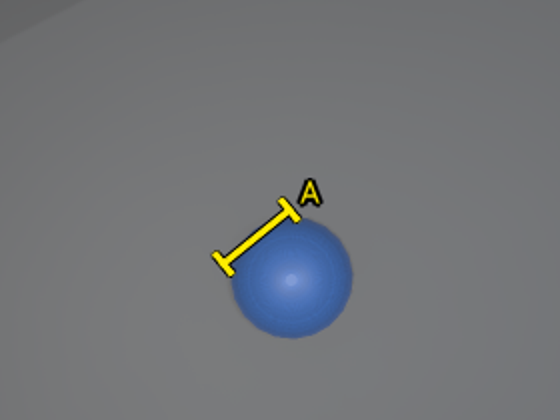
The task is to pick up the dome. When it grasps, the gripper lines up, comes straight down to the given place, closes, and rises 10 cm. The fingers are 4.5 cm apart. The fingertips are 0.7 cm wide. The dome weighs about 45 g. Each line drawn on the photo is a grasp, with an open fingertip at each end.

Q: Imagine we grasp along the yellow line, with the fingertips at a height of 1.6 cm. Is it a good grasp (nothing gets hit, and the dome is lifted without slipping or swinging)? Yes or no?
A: No
